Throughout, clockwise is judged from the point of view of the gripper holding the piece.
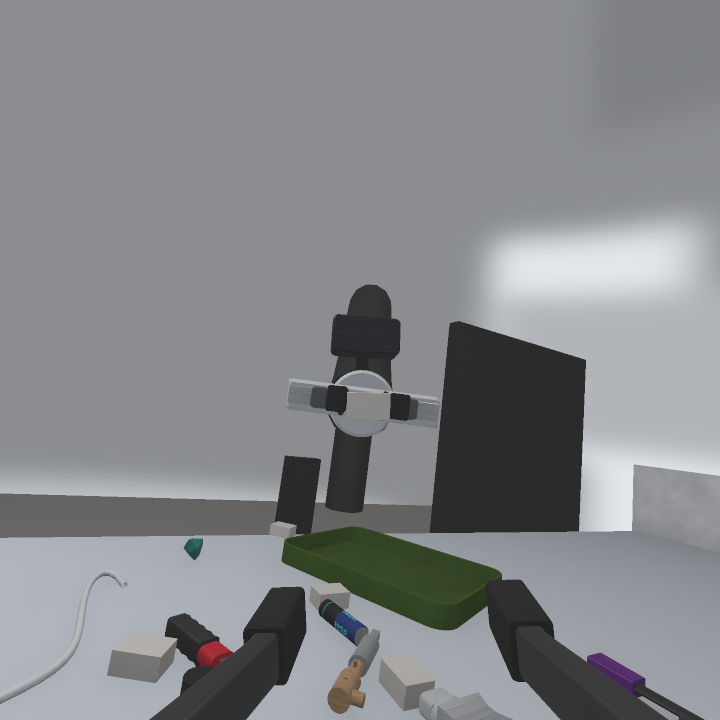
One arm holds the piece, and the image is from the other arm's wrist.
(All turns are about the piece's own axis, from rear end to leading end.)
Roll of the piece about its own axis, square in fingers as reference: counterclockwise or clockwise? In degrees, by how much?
clockwise, 6°

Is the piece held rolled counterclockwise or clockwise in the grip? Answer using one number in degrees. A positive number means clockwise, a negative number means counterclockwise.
6
